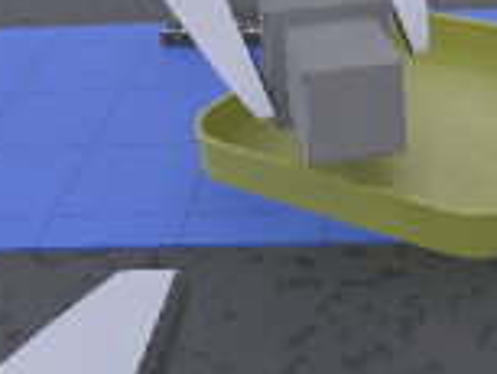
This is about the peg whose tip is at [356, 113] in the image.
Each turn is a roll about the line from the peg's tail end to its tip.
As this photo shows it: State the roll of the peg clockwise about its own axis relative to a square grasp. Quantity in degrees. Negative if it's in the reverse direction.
17.6
